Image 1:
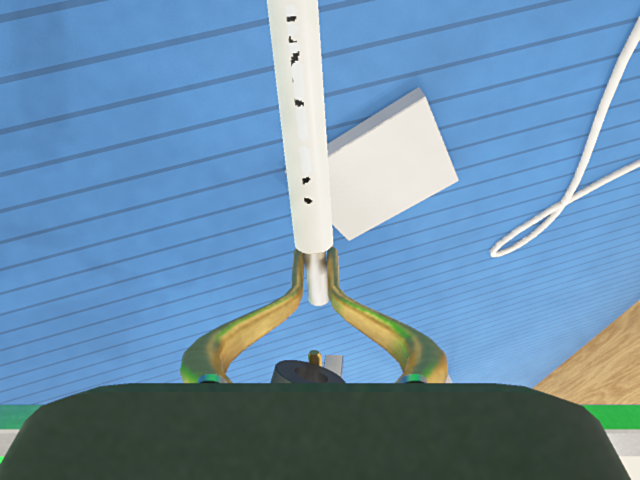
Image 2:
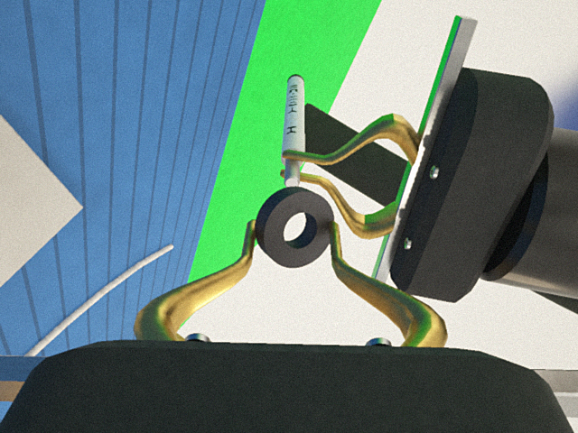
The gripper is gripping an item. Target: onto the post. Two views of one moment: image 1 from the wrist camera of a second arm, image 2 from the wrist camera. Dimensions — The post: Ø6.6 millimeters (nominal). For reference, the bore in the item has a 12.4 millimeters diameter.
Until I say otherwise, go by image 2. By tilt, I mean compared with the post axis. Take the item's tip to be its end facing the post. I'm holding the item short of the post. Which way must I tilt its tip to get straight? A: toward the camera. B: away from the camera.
A
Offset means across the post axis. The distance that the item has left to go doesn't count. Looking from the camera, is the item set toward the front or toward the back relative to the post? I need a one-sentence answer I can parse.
It is set toward the front.
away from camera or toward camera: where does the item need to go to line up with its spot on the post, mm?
away from camera, 5 mm
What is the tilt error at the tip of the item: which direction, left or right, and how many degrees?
Left, 28.7°
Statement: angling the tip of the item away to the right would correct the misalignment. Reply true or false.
true
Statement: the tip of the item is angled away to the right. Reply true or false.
false
